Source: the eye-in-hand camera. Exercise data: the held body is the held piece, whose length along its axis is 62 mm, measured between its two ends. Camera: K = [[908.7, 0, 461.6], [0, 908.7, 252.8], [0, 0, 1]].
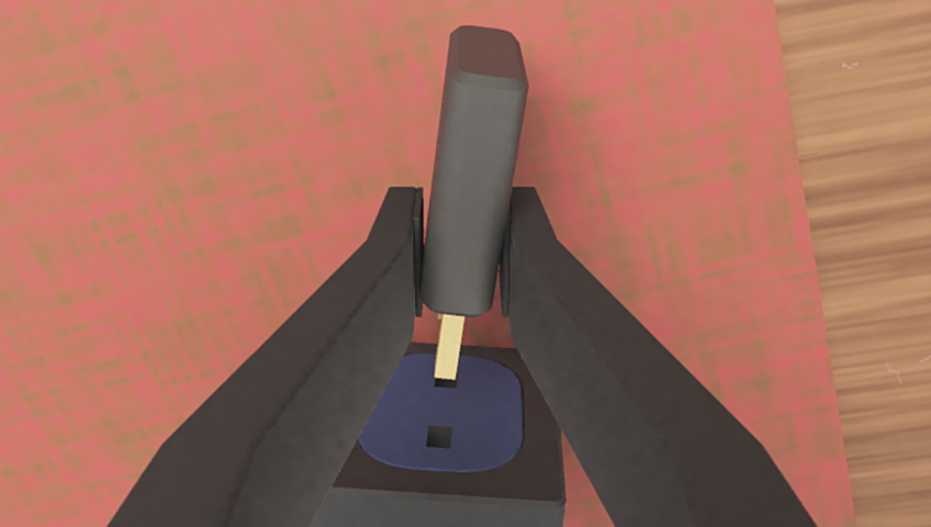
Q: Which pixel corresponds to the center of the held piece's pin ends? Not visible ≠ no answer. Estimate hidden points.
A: [445, 341]
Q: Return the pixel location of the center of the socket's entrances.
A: [443, 406]
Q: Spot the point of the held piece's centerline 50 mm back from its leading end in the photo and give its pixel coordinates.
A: [478, 114]
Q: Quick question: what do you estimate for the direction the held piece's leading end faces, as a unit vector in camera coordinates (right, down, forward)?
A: [-0.13, 0.89, 0.45]
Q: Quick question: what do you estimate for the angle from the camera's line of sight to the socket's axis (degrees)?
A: 55.3°
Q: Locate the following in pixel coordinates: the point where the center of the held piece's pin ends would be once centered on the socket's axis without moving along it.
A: [445, 341]
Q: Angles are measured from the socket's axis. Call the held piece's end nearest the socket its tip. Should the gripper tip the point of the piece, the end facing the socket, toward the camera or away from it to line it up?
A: Toward the camera
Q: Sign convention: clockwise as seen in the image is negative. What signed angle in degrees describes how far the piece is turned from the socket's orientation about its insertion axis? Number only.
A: 2.9
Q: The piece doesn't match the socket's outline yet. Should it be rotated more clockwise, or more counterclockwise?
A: It should be rotated more clockwise.
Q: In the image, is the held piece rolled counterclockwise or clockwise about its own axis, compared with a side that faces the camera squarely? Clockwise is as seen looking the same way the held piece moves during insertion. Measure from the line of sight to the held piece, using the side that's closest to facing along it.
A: Counterclockwise
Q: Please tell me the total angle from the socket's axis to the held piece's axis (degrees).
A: 5.4°
